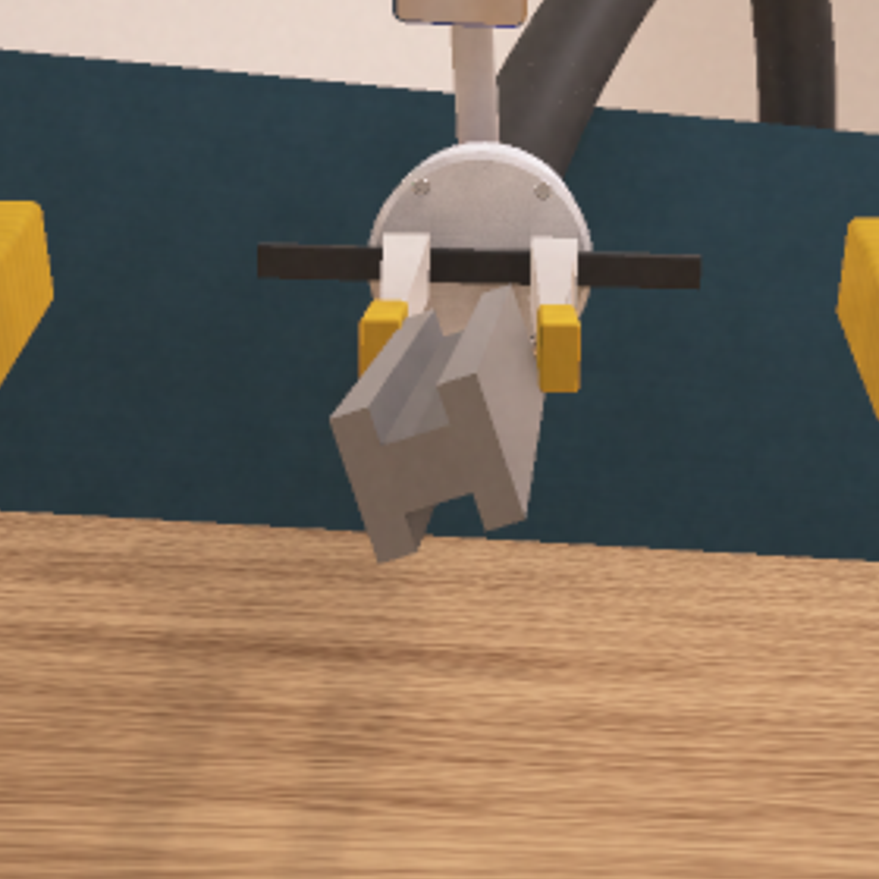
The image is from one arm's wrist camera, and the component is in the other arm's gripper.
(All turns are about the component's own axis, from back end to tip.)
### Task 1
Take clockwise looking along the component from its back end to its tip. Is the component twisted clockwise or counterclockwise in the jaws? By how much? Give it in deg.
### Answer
Clockwise, 20°
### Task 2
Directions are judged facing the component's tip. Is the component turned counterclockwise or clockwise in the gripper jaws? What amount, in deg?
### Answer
Counterclockwise, 20°
